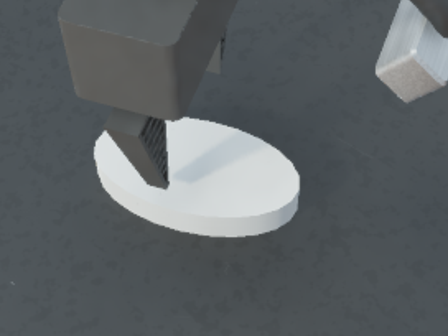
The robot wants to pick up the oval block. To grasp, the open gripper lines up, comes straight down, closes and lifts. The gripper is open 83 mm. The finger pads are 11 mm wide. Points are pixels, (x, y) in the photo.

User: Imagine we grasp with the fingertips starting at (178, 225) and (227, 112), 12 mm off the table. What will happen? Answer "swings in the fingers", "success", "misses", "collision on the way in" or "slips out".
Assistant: success
